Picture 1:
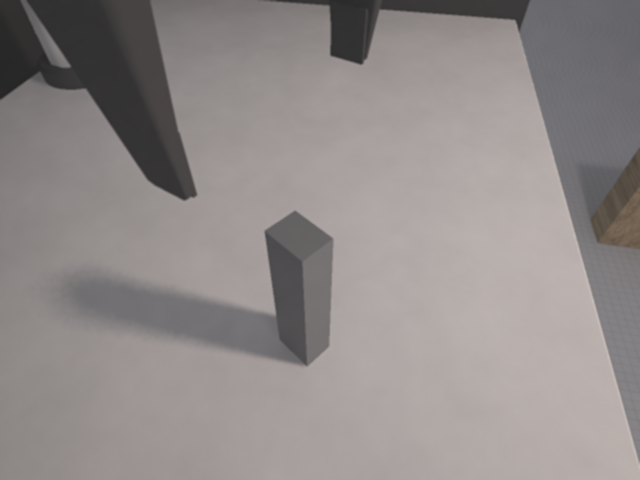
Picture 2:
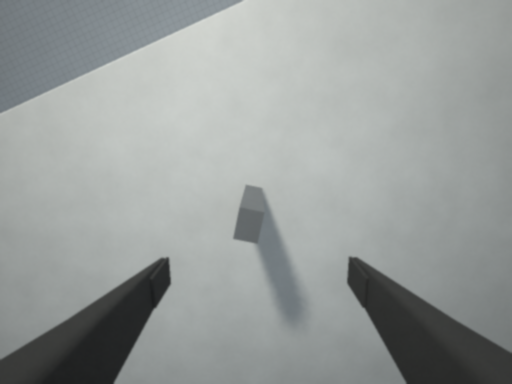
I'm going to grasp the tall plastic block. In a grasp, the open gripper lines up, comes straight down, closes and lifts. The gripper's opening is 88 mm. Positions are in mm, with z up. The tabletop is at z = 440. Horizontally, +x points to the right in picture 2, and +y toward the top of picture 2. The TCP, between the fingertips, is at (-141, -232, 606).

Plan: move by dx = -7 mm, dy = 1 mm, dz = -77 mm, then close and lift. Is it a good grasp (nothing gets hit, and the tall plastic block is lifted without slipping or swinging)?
Yes
